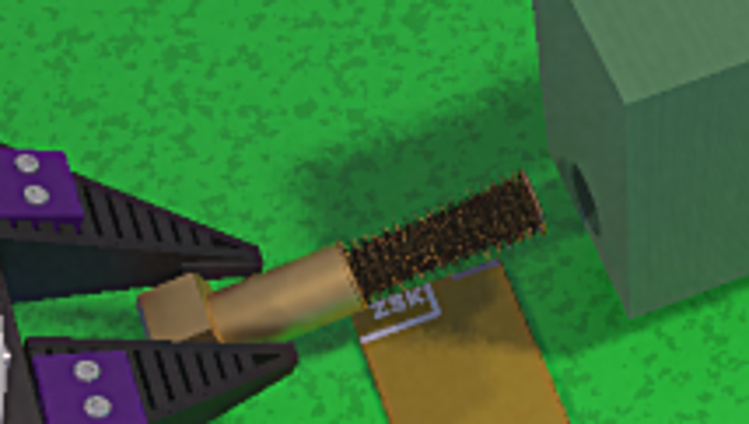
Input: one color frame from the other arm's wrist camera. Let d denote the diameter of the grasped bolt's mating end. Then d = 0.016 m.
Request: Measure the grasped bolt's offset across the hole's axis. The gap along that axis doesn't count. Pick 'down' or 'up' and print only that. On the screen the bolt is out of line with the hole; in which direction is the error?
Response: up

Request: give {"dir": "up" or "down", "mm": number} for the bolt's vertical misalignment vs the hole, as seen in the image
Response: {"dir": "up", "mm": 3.5}

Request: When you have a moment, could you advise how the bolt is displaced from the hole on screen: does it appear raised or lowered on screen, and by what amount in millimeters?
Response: Raised, 3.5 mm

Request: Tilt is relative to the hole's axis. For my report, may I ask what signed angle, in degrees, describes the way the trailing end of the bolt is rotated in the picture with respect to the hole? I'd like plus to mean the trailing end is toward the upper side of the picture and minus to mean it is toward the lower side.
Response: -1.9°
